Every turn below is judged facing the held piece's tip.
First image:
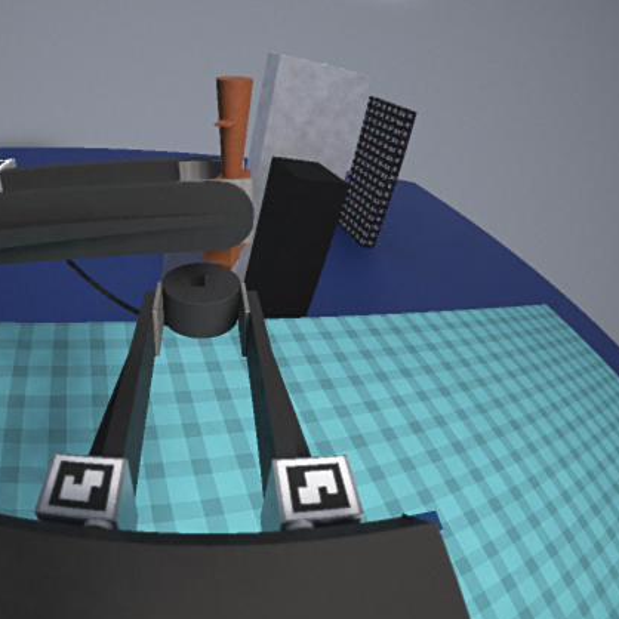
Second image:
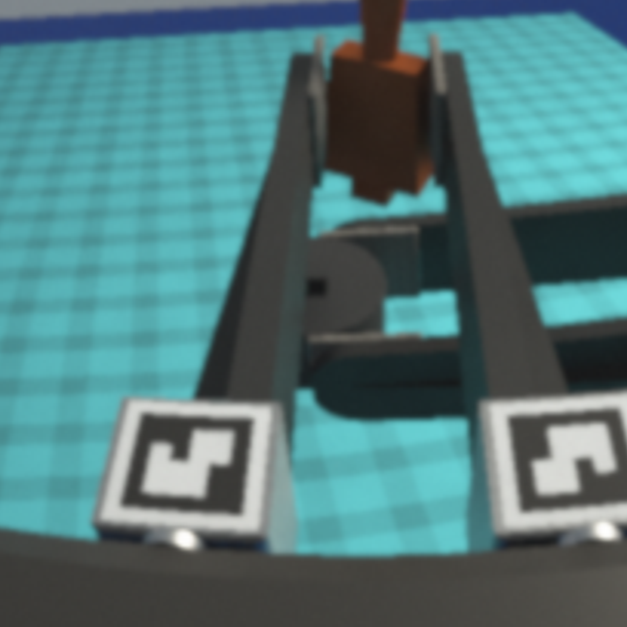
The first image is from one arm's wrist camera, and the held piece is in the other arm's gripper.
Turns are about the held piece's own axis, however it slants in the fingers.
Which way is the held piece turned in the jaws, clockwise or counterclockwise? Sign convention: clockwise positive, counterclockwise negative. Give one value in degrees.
-24
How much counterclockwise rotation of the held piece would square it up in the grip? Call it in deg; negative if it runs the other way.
-24
